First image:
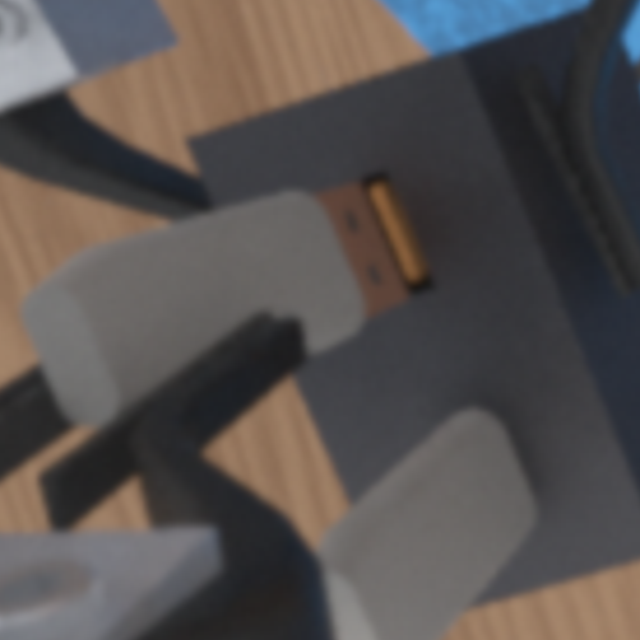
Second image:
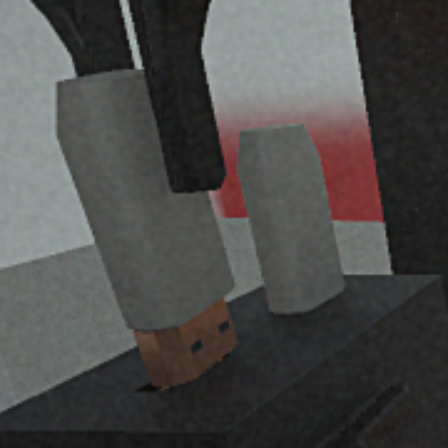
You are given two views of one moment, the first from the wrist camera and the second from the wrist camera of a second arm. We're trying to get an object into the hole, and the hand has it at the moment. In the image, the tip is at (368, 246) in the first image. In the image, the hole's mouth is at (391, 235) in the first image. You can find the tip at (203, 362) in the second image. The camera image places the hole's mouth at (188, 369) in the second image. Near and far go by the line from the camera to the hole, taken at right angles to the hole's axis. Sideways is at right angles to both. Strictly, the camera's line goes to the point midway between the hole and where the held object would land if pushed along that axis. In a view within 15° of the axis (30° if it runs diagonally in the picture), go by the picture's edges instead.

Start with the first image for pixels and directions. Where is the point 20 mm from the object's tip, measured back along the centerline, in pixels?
(245, 291)
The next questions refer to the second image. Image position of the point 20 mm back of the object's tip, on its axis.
(161, 234)
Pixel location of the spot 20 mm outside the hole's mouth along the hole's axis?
(152, 238)
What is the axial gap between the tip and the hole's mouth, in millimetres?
1.1
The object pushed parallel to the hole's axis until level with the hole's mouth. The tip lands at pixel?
(204, 369)
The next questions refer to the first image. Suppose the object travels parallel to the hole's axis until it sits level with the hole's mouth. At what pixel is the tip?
(374, 243)
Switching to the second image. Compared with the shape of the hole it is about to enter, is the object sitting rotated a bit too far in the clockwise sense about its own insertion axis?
No
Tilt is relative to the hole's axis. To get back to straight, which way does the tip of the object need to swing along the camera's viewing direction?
Toward the camera
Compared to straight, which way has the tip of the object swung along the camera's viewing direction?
Away from the camera
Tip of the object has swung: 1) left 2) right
2
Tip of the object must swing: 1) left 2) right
1
